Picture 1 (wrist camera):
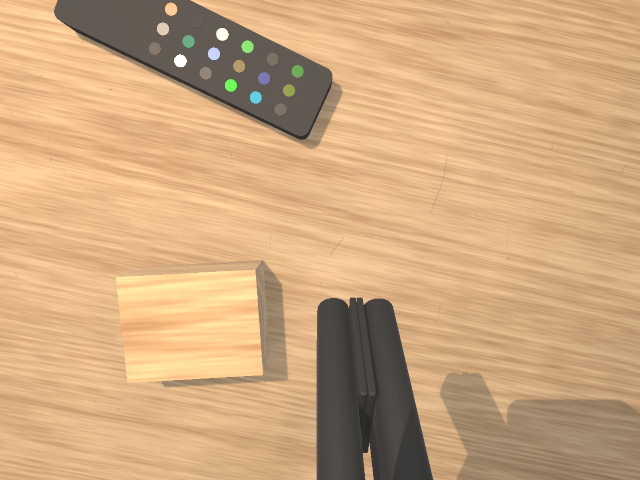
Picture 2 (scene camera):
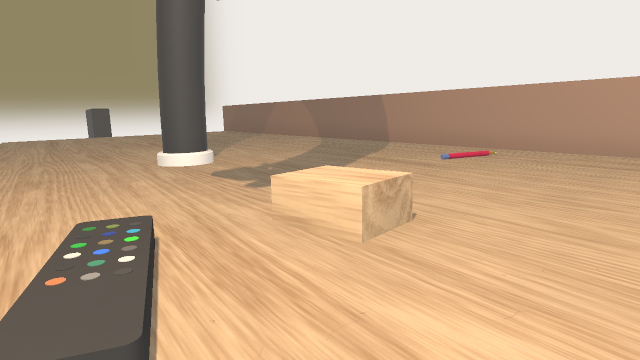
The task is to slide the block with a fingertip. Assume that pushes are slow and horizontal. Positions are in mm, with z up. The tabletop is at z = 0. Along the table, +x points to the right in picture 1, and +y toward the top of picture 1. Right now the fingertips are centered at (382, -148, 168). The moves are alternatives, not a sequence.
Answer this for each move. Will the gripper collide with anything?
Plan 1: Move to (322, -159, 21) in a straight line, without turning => Yes
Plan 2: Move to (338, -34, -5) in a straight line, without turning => Yes
